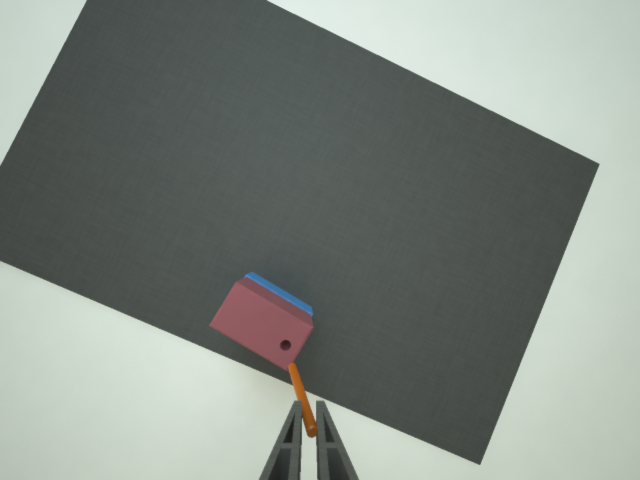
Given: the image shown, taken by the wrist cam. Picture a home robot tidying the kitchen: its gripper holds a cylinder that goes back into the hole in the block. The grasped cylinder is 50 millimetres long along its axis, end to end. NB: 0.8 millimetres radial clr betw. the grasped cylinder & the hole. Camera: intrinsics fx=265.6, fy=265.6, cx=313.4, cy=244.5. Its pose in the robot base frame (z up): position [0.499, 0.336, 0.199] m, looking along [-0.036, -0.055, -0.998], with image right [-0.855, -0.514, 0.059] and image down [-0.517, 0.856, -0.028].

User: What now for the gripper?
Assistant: Tilt the cylinder's rear end 9 deg to the left, pivoting on its tip. Move the cylinder 4 mm to the left and 7 mm toward the viewer. Then guide it straight in.
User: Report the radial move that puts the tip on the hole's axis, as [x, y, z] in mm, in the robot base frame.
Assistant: [7.1, -4.8, 0.0]
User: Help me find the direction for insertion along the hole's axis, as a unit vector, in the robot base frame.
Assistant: [0.00, 0.00, -1.00]
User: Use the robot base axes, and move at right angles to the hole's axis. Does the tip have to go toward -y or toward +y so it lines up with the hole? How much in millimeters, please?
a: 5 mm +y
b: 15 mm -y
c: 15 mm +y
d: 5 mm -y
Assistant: d
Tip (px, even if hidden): (292, 366)
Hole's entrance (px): (285, 345)
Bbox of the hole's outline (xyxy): [280, 340, 290, 350]
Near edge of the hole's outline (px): (286, 340)
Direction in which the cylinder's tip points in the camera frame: [-0.22, 0.01, 0.98]
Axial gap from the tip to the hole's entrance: 8 mm
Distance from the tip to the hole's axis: 9 mm
